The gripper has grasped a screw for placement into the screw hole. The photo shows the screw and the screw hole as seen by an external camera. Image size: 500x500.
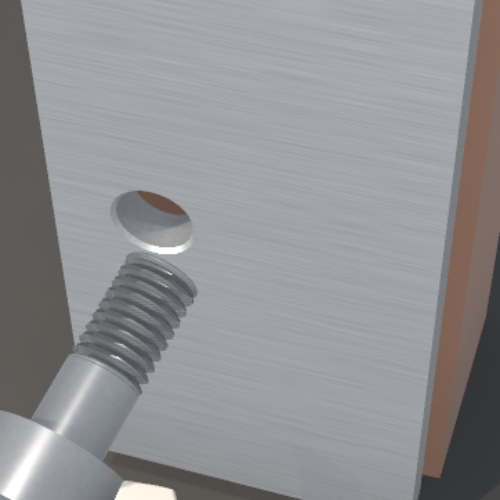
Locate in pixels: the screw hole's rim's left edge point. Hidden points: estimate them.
[115, 206]

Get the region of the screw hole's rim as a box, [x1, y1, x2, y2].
[114, 194, 191, 250]

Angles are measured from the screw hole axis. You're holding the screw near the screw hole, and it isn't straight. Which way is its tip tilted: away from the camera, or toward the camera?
toward

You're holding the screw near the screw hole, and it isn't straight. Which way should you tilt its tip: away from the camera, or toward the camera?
away

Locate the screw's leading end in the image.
[163, 273]

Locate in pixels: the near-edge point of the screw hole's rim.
[162, 199]

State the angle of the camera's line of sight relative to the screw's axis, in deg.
71.7°

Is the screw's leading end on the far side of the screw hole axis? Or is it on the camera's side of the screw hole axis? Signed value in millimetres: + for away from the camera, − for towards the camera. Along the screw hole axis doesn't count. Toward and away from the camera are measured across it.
-26

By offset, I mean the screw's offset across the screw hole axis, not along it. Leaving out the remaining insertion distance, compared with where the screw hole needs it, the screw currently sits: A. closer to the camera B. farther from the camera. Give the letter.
A

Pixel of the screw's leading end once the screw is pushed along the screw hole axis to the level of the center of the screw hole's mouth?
[230, 121]

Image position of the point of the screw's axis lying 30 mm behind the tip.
[39, 486]

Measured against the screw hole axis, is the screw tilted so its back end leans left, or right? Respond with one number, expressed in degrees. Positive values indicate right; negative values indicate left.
-5.9

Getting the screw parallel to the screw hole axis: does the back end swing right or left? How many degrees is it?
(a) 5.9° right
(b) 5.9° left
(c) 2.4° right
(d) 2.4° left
a

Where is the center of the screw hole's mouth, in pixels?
[152, 222]

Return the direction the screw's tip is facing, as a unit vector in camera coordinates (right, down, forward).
[0.47, -0.84, 0.27]

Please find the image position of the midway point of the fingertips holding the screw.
[40, 480]

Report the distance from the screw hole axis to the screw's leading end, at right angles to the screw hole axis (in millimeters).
26 mm
